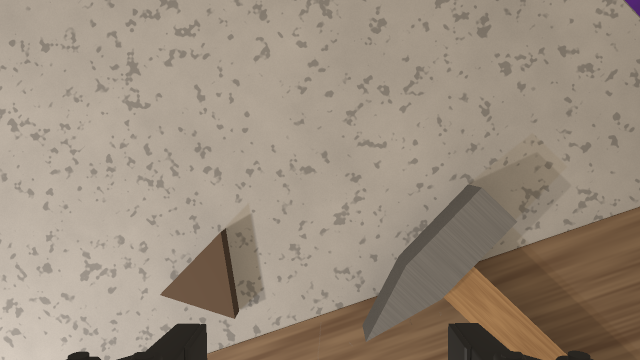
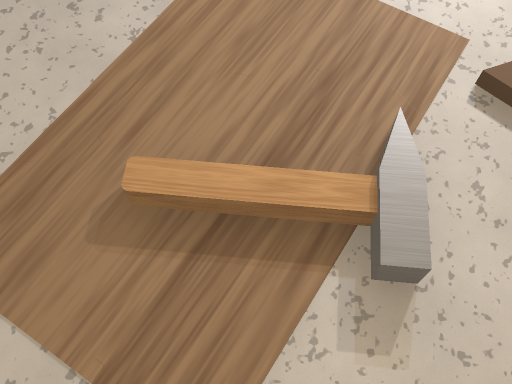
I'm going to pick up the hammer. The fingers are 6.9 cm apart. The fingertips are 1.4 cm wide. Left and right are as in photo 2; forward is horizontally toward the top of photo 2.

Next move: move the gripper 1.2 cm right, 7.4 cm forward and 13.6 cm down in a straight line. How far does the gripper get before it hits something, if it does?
All the way
